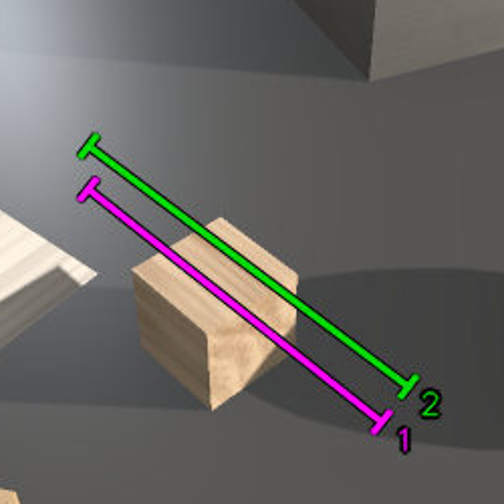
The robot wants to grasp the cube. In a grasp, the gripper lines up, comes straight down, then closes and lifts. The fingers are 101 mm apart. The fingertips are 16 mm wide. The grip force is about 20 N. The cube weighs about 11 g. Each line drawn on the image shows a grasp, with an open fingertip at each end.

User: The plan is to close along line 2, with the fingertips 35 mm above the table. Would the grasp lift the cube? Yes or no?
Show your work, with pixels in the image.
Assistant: Open fingertips: (88, 146) and (408, 386)
Way in: clear.
Between the pads: nothing. They close 9 mm short of it.
Answer: No
